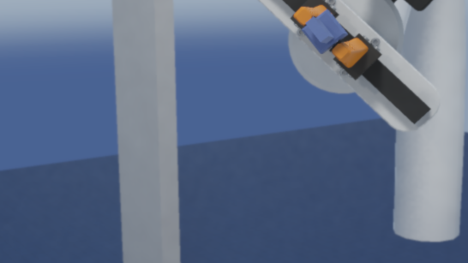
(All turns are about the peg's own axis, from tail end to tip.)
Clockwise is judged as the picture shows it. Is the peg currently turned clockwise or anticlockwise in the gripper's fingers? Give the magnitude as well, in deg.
clockwise, 8°
